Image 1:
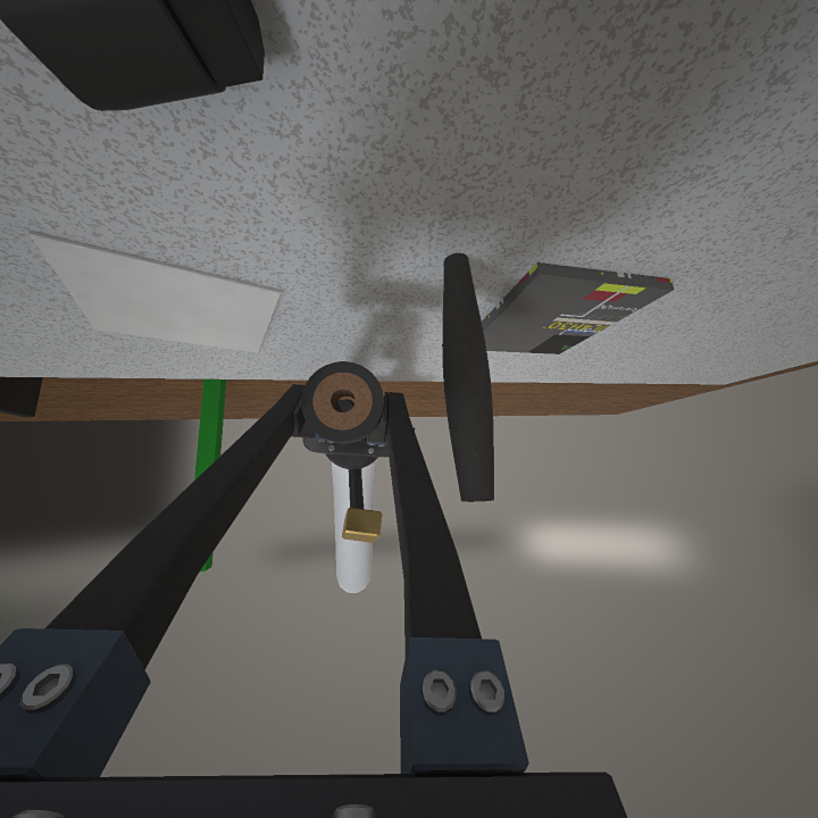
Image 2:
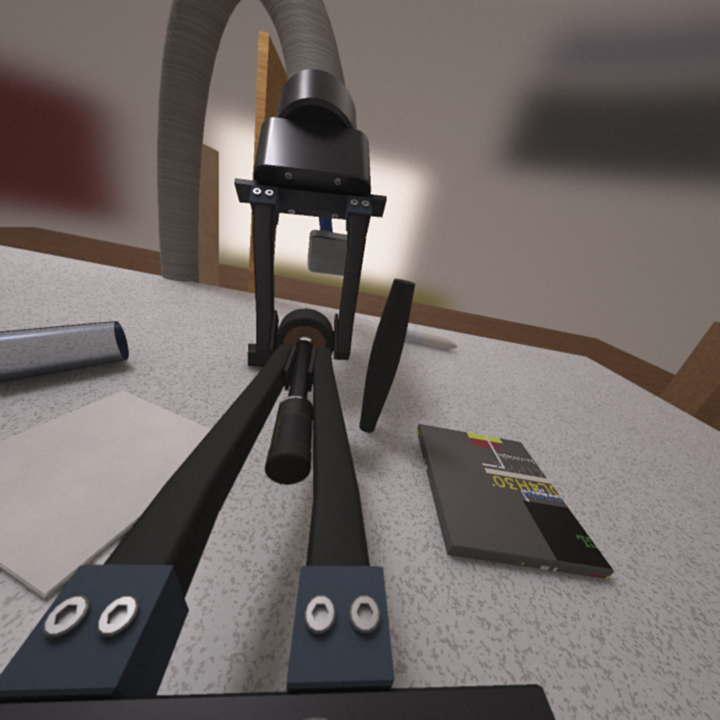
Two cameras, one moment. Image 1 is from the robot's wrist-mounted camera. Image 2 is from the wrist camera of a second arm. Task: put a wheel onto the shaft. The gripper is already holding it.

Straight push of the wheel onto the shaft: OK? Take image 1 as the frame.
Yes. It's lined up and straight, so push it straight on.
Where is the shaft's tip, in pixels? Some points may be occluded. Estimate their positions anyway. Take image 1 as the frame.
[346, 407]
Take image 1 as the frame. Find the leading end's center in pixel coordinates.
[346, 406]
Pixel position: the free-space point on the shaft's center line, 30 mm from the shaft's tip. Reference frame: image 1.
[338, 394]
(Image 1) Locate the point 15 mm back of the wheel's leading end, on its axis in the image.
[343, 401]
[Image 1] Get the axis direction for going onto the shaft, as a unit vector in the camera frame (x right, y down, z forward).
[-0.09, 0.17, 0.98]
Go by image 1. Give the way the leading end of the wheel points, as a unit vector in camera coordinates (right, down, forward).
[-0.09, 0.17, 0.98]
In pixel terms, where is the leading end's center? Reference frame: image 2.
[304, 345]
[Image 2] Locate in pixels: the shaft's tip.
[304, 345]
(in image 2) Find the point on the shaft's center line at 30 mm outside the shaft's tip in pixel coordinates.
[307, 325]
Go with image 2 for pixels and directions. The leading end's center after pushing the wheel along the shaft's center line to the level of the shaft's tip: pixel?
[304, 345]
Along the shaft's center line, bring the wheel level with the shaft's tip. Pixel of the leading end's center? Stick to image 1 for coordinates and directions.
[346, 406]
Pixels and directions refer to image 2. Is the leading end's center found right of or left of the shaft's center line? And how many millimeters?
right, 0.1 mm
